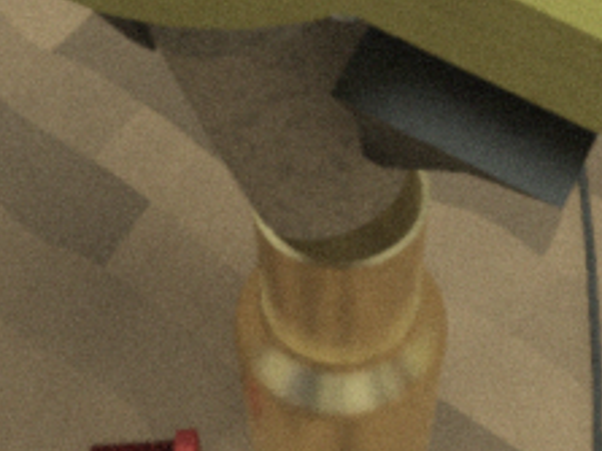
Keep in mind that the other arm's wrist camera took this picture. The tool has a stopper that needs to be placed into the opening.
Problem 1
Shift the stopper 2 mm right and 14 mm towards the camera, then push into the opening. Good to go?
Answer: No. That move goes the wrong way. Swing the stopper's top 17° right and 15° towards the camera, pivoting on its leading end. Move the stopper 2 mm right and 14 mm away from the camera. Then guide it straight in.
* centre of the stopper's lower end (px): (330, 181)
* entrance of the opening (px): (340, 191)
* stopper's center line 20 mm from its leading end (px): (295, 95)
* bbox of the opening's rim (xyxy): [258, 125, 423, 262]
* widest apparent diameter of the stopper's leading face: 159 px
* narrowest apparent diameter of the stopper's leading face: 100 px
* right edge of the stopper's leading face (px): (407, 164)
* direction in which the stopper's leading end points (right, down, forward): [0.28, 0.73, 0.63]
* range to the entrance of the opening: 23.3 cm
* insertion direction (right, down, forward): [0.00, 0.56, 0.83]
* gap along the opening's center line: 25 mm
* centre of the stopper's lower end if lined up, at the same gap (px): (341, 117)
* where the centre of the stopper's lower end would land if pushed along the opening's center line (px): (331, 252)
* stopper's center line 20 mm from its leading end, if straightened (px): (329, 113)
